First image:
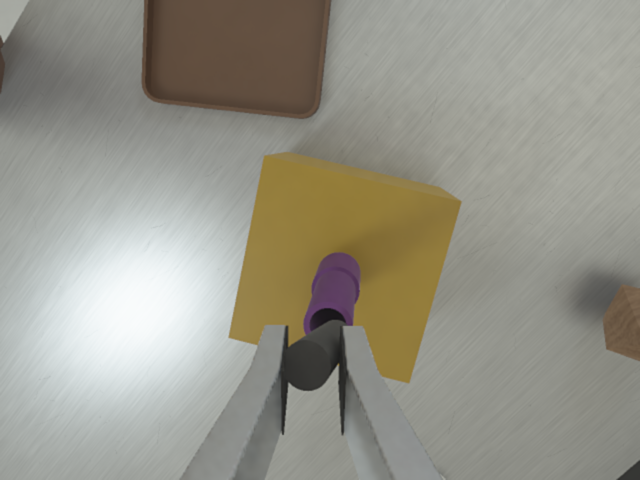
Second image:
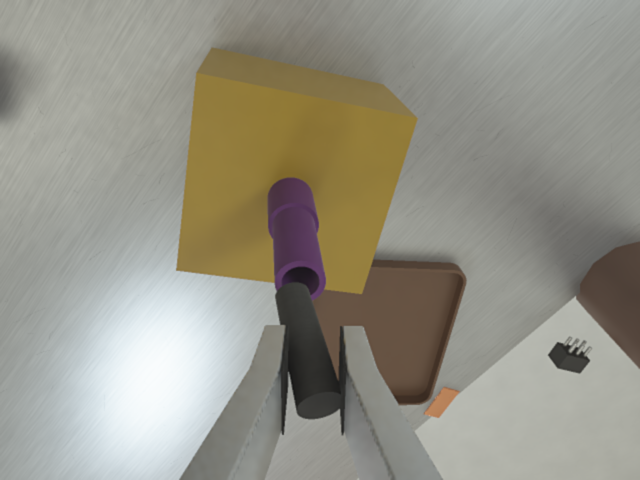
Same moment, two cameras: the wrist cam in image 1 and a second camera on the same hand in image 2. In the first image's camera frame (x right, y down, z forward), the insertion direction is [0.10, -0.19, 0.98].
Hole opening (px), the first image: (327, 325)
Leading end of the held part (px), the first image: (335, 336)
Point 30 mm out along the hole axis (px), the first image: (320, 358)
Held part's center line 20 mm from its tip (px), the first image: (324, 347)
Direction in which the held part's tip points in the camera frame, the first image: [0.22, 0.02, 0.97]
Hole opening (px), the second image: (300, 282)
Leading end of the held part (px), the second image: (291, 294)
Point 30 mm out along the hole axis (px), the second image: (306, 334)
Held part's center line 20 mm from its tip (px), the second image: (303, 337)
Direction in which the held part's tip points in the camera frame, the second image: [-0.23, -0.64, 0.73]
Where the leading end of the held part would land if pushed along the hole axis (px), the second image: (290, 281)
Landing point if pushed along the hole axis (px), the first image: (337, 327)
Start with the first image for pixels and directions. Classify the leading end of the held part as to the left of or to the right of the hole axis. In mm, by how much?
3.8 mm right
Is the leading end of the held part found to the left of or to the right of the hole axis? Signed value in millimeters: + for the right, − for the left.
3.8
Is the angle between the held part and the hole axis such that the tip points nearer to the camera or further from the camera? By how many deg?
11 degrees further
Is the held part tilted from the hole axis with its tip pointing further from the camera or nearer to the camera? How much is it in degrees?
11 degrees further
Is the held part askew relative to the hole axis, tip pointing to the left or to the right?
Right
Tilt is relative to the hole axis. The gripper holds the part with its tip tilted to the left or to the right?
The tip is tilted to the right.
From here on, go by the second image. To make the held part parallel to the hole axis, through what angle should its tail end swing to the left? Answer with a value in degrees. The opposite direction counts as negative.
7
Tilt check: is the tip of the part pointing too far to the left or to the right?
left
